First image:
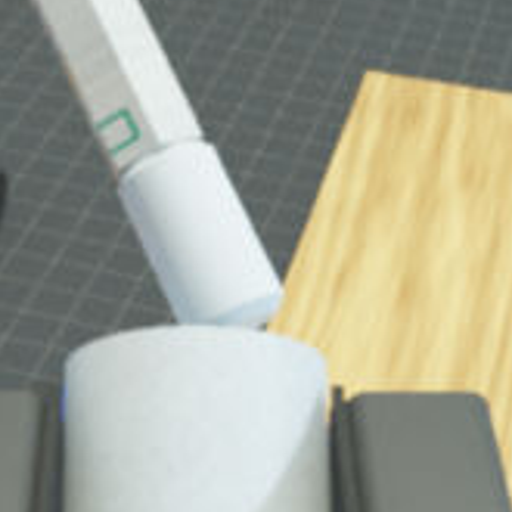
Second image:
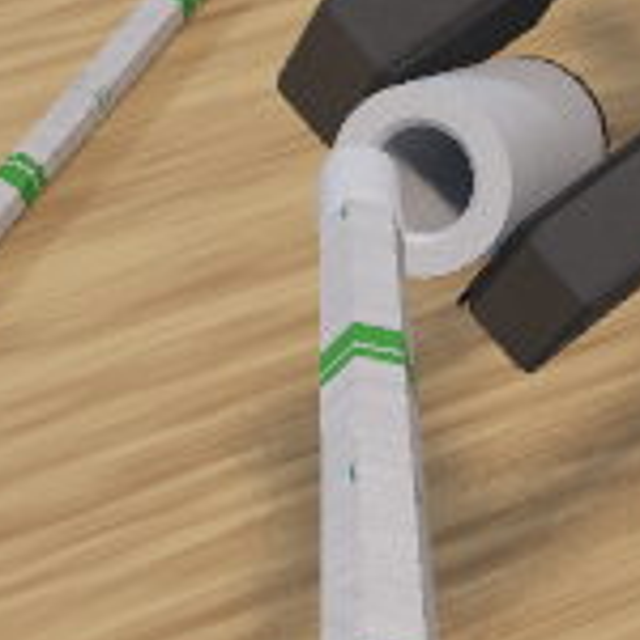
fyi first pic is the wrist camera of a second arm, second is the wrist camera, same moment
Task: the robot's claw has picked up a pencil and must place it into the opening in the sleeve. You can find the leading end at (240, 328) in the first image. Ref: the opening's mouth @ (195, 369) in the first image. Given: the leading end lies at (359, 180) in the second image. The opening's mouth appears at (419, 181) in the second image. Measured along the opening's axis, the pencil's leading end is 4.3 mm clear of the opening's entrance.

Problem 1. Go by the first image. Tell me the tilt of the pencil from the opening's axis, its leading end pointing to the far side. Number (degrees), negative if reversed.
8.6
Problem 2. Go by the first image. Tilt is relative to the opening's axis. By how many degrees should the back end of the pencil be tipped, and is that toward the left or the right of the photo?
24.7°, toward the right.
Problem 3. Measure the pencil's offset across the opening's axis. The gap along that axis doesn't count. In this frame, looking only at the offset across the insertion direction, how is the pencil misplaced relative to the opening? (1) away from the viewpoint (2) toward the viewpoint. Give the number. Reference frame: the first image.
1
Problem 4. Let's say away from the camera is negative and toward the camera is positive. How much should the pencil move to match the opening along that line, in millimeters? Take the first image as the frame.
+3.2 mm
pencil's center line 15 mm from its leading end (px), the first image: (158, 156)
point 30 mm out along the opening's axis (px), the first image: (194, 11)
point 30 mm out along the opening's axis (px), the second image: (297, 224)
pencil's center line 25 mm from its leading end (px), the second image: (364, 277)
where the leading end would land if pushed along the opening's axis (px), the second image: (375, 175)
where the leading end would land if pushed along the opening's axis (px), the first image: (241, 382)
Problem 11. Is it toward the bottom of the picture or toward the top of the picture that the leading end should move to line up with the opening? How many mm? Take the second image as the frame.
down, 1.9 mm
